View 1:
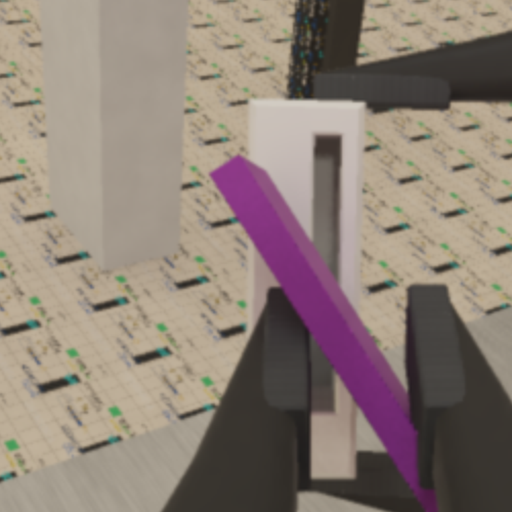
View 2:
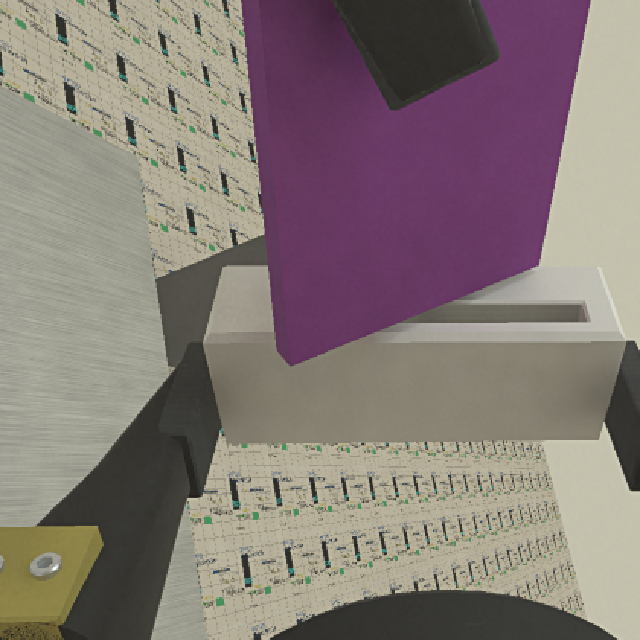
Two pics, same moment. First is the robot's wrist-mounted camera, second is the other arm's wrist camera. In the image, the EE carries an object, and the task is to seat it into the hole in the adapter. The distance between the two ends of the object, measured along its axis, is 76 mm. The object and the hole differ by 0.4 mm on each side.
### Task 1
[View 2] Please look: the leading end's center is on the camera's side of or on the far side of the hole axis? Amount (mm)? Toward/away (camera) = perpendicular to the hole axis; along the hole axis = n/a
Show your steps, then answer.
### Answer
Leading end at (418,305), hole at (437,311)
Gap along the axis ≈ 3.0 mm
Pushed straight in, it lands at (418,316)
Its miss has a component of 5.4 px towards the camera
Scale that way ≈ 2.96 px/mm
Offset = 5.4 / 2.96 = 1.8 mm
Final answer: 1.8 mm to the camera's side
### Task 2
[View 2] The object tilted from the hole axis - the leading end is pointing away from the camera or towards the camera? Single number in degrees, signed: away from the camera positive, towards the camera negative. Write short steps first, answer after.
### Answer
Leading end at (418,305)
30 mm back along its center line: (427,176)
If it were straight, that would be at (422,177)
The difference has a component of 1.2 px away from the camera
At about 2.74 px/mm, that's 1.2 / 2.74 = 0.4 mm
Its tail end leans asin(0.4 / 30) = 1° that way, so its leading end points towards the camera
Final answer: -1
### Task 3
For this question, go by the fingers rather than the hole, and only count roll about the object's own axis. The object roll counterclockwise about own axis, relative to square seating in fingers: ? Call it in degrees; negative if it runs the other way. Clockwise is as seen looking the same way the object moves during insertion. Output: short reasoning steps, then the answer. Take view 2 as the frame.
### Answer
Across its leading end, its midline runs from (283,359) to (531,260)
Square in the fingers, that would run from (265,305) to (566,304)
So it's rolled about 31° counterclockwise
Final answer: 31
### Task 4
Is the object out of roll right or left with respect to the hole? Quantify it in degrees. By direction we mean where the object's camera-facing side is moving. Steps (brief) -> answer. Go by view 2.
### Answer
Across its leading end, its midline runs from (283,359) to (531,260)
Matched to the hole, that would run from (265,301) to (567,308)
So it's rolled about 34° right
Final answer: 34° right
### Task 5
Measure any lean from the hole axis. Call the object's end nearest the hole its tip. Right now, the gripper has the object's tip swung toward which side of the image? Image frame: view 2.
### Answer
Left
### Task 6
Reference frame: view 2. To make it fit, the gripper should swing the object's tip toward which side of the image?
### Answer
Right
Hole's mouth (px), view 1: (325,276)
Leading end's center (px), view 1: (331,295)
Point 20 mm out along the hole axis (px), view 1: (326,286)
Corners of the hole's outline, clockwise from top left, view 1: (314,134), (342,135), (335,413), (308,412)
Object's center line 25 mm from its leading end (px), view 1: (332,306)
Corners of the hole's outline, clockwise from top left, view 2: (287,302), (582,301), (587,320), (284,321)
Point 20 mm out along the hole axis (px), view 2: (441,232)
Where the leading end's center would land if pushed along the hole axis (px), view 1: (331,294)
